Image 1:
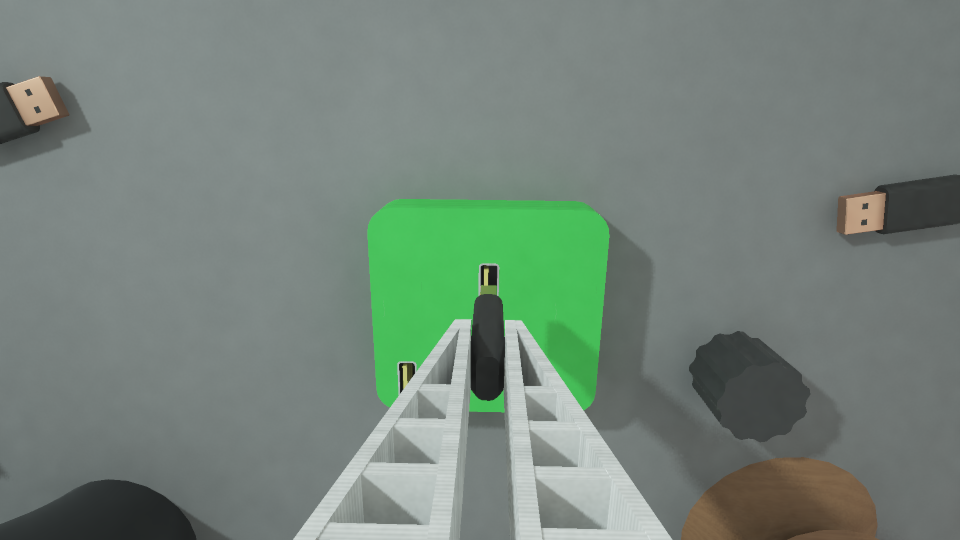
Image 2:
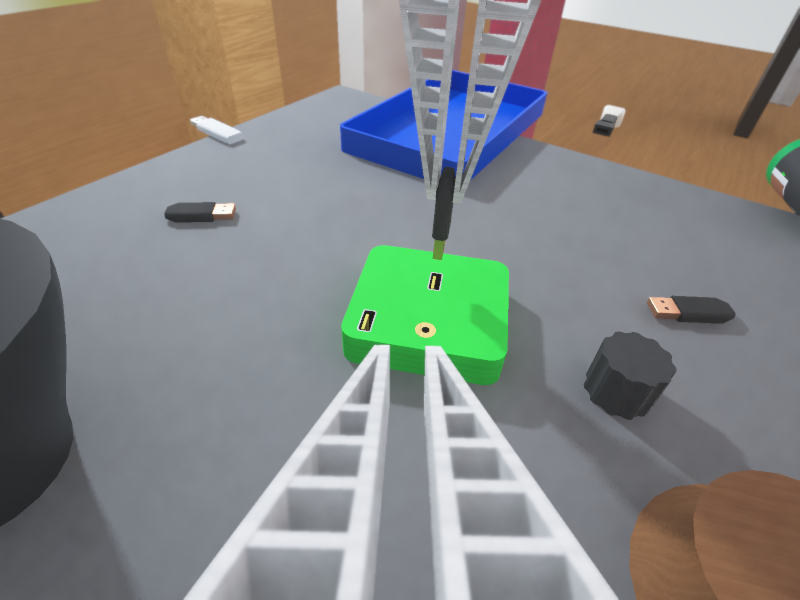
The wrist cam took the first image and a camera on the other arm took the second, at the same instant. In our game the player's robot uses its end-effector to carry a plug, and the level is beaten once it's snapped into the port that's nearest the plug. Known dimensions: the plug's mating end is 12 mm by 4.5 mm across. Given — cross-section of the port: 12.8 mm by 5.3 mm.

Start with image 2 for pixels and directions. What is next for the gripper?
It's lined up and straight, so guide it straight in.
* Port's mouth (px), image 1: [488, 284]
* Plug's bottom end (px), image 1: [488, 305]
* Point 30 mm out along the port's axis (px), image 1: [488, 322]
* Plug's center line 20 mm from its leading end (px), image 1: [487, 335]
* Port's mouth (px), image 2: [435, 281]
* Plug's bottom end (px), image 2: [438, 252]
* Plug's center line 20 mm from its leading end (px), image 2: [443, 216]
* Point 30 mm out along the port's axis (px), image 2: [441, 231]
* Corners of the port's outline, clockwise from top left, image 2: [431, 272], [442, 274], [438, 290], [428, 288]
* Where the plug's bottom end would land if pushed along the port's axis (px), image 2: [435, 281]
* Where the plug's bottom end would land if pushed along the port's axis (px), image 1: [488, 284]
